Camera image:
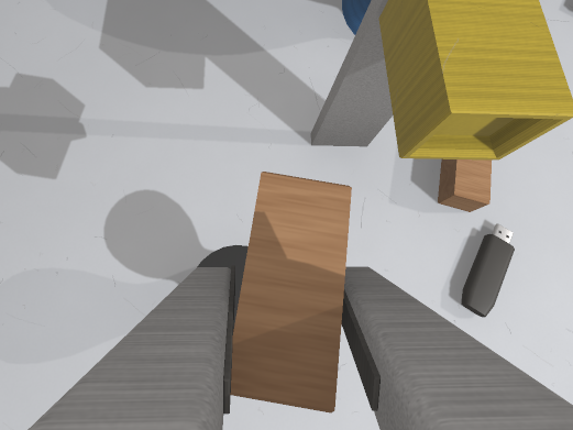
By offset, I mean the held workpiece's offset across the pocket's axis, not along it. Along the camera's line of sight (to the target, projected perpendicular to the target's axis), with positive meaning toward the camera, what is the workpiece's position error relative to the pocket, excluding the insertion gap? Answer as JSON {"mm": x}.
{"mm": 17}
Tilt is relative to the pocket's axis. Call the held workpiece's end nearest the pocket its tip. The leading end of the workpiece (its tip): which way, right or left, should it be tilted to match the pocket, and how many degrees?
Left, 9°
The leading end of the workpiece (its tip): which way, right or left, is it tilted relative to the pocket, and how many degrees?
Right, 9°
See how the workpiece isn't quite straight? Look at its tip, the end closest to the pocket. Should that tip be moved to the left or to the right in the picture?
Left
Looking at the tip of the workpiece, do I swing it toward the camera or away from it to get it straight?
Toward
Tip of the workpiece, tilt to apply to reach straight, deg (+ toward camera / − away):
4°
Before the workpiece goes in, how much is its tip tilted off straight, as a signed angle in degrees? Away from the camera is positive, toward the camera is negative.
+4°
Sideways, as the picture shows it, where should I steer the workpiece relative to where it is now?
Further right
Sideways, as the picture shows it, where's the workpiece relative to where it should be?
Too far left
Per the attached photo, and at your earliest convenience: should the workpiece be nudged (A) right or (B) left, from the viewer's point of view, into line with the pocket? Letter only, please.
A
